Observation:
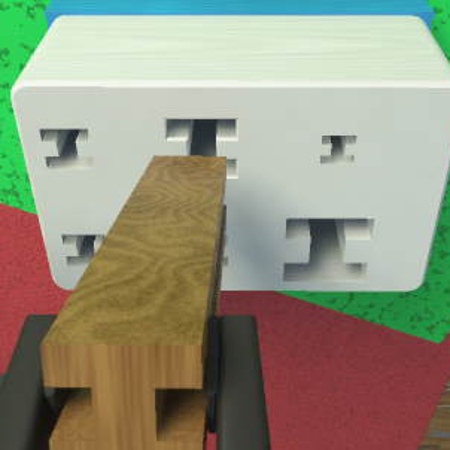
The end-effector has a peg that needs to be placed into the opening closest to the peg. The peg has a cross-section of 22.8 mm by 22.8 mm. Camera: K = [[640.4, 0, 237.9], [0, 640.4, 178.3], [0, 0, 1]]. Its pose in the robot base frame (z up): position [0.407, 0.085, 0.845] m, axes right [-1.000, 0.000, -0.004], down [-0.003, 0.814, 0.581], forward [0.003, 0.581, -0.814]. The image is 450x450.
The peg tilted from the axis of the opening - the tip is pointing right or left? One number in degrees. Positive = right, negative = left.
2.9
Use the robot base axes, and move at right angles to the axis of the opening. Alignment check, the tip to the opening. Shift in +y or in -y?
-y
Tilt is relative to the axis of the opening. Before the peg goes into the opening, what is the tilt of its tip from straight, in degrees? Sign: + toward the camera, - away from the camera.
-19.8°
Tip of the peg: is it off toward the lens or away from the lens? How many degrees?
Away from the lens, 19.8°
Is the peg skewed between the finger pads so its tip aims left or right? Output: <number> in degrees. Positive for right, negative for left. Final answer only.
0.8
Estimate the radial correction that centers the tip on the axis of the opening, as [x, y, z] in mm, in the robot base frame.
[-2.8, -2.6, 0.0]
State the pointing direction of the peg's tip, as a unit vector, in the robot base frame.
[-0.01, 0.34, -0.94]
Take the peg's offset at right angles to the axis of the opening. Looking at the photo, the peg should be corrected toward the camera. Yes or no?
Yes
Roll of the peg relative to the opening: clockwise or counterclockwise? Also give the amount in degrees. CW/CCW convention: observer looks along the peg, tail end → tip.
0.0 degrees
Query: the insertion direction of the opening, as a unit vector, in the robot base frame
[0.00, 0.00, -1.00]
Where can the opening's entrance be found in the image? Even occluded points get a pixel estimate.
(202, 149)
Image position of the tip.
(190, 190)
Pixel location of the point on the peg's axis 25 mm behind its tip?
(183, 216)
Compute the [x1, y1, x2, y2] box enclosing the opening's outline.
[167, 120, 236, 177]
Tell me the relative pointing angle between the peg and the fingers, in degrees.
29.0
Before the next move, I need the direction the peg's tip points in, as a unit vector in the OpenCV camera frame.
[0.01, -0.27, 0.96]
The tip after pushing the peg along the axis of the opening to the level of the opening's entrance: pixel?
(194, 156)
